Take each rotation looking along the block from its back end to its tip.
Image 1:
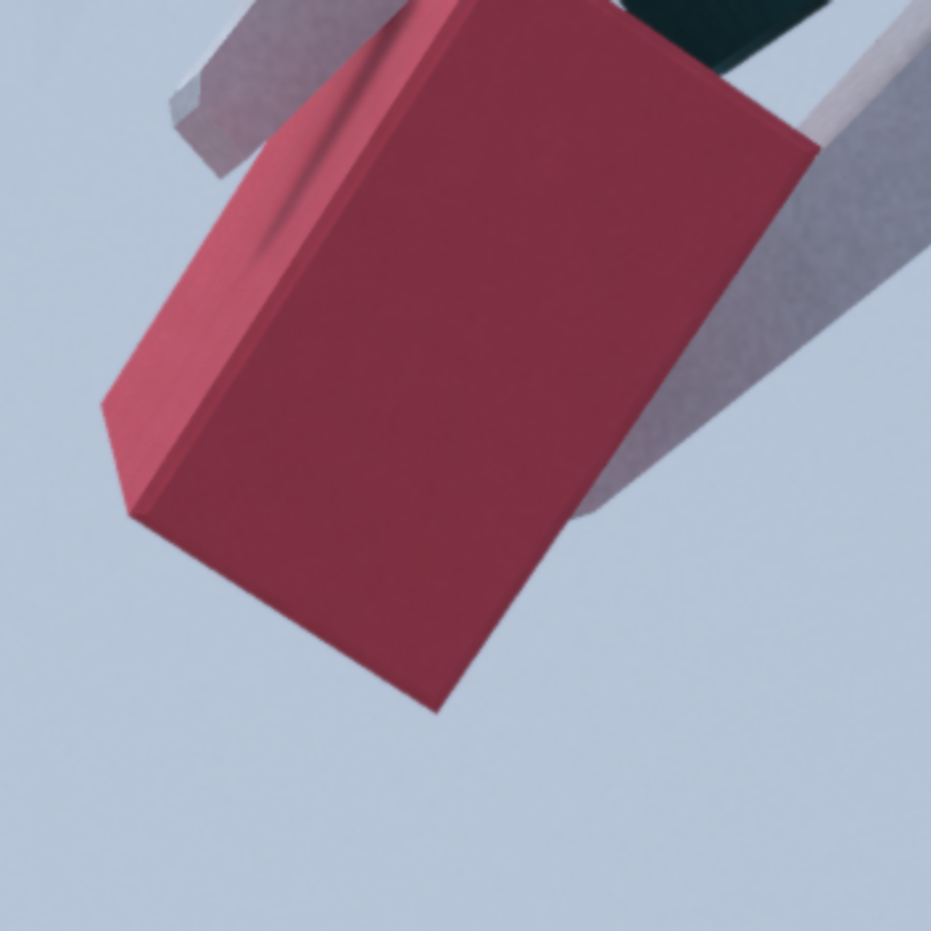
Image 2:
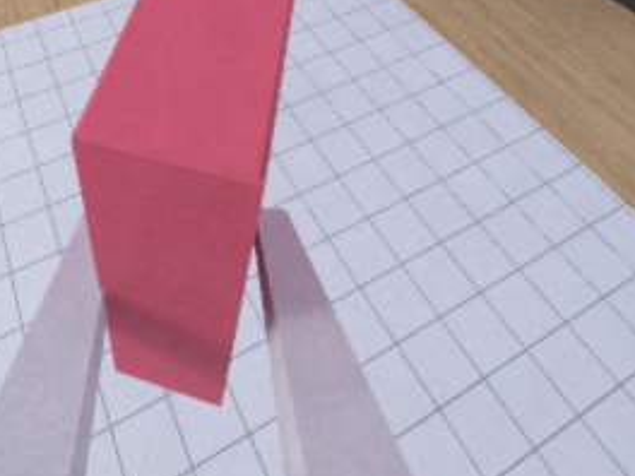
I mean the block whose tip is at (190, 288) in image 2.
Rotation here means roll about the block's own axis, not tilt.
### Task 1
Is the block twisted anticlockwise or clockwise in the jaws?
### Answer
clockwise
